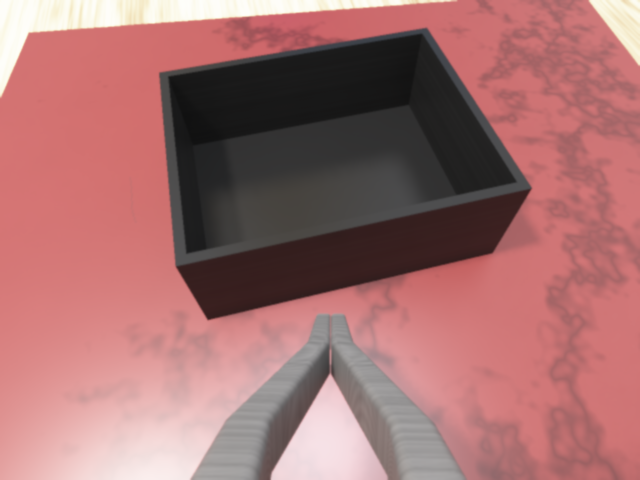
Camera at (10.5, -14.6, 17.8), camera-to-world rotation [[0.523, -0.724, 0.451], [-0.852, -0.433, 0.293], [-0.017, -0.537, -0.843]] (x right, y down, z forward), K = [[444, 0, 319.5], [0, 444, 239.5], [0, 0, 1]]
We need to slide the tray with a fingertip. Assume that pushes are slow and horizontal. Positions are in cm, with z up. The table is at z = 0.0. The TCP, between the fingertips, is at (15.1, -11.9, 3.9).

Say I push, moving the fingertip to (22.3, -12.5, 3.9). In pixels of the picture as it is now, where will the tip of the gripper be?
(437, 191)

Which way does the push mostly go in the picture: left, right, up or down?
up

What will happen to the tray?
It slides, and turns counterclockwise by about 15° (seen from above).

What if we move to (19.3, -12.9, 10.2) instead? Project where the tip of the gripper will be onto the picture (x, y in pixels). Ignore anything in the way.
(455, 117)

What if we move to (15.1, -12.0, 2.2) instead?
(334, 350)

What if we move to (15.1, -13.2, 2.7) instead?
(365, 363)

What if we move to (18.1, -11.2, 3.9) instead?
(356, 253)

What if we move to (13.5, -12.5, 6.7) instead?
(320, 352)
